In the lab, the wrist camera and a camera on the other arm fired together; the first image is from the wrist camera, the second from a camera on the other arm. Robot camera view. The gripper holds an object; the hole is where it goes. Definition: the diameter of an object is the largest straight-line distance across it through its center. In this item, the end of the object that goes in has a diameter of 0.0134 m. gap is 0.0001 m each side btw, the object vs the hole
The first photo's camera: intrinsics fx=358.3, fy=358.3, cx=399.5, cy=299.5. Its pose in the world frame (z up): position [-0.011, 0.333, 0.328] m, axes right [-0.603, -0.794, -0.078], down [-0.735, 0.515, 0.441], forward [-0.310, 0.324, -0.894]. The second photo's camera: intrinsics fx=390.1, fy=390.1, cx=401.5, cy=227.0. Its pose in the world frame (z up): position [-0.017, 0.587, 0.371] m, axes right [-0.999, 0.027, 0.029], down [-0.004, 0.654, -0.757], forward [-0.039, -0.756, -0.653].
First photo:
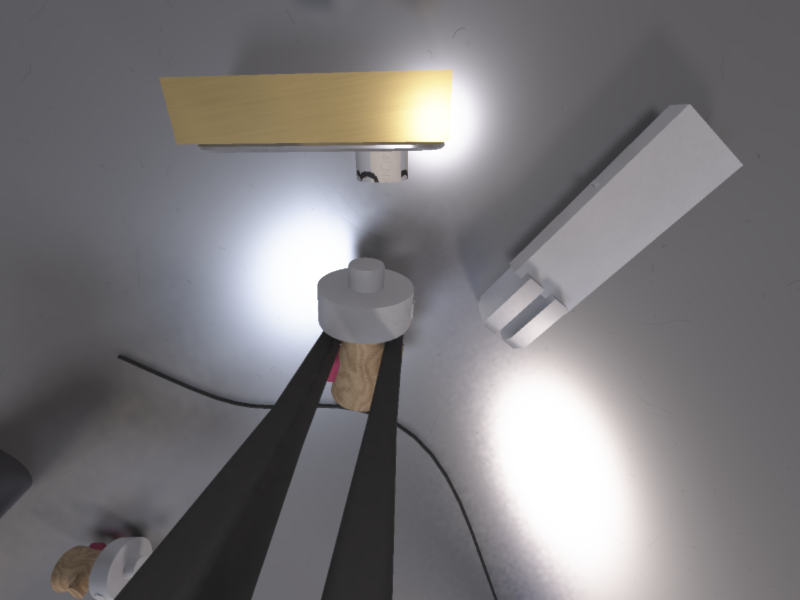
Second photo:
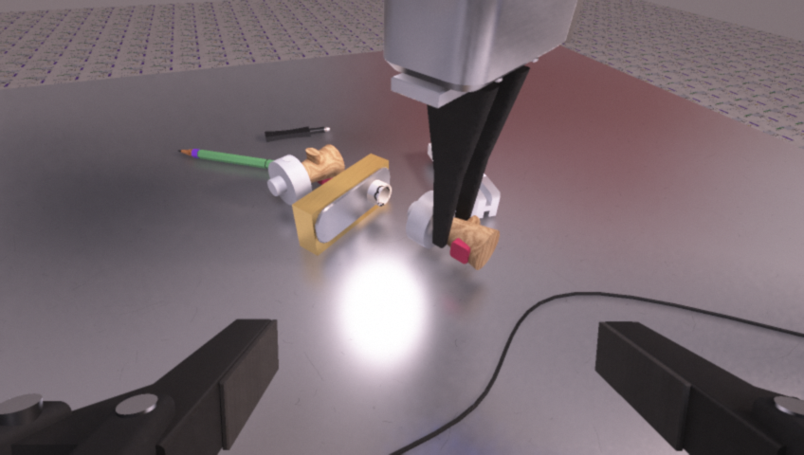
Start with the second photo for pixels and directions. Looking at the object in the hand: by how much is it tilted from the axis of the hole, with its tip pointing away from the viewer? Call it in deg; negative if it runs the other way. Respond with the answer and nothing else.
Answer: 2.9
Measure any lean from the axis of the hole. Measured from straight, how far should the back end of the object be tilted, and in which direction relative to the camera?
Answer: 2.9°, away from the camera
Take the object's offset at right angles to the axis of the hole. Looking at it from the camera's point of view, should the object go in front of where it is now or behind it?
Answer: behind
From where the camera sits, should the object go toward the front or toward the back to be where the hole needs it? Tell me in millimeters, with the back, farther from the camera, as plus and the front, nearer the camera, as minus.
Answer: +7.8 mm
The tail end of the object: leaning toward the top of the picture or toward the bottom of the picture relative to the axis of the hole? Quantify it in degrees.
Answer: Down, 4.0°
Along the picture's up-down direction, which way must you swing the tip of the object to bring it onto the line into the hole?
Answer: Downward
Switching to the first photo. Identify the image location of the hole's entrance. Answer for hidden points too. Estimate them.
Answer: [382, 178]
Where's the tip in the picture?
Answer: [366, 264]
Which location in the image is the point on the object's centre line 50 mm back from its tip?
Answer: [363, 372]
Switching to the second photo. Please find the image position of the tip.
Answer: [413, 209]
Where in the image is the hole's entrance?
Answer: [384, 195]
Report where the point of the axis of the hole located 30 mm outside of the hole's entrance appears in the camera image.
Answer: [419, 210]
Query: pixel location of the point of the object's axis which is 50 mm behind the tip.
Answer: [475, 243]
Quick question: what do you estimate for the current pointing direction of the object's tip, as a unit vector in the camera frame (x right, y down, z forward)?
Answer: [-0.77, -0.45, 0.46]
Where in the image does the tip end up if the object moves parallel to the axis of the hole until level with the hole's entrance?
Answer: [379, 194]
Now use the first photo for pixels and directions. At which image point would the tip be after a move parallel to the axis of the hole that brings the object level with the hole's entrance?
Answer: [361, 180]
